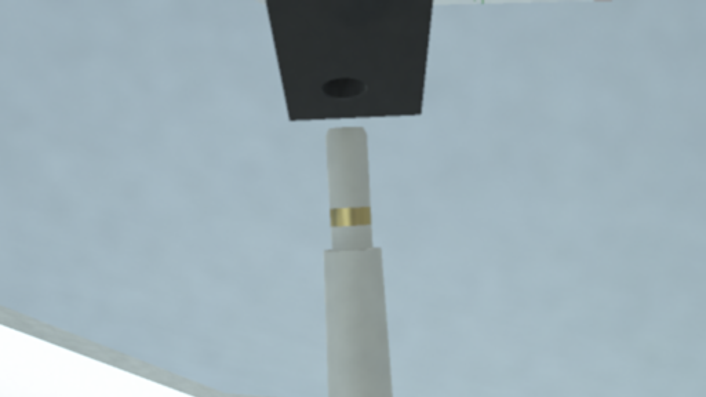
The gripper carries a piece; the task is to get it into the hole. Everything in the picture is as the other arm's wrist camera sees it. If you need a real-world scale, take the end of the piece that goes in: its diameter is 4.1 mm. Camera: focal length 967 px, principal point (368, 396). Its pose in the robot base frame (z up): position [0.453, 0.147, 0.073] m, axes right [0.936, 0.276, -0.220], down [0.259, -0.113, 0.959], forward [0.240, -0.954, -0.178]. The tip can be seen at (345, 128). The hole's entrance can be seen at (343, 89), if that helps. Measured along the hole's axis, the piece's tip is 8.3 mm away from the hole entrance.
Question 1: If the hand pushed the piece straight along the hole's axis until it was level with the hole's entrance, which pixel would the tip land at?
(342, 48)

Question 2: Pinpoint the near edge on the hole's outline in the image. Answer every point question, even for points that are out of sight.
(343, 78)

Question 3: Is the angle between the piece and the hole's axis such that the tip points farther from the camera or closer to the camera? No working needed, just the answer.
closer

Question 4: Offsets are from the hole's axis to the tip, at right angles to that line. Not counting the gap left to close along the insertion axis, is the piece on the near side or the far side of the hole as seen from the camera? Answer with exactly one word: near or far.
near

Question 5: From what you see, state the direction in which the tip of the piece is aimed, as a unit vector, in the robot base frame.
[-0.35, 0.29, -0.89]

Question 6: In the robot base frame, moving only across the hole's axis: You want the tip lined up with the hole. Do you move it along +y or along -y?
-y

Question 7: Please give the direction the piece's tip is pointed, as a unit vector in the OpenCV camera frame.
[-0.05, -0.98, -0.20]

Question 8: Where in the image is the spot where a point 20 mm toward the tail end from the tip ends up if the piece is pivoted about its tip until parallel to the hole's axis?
(354, 330)

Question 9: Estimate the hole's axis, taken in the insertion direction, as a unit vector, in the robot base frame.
[-0.26, -0.05, -0.96]

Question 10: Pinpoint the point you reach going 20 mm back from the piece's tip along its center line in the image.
(357, 333)
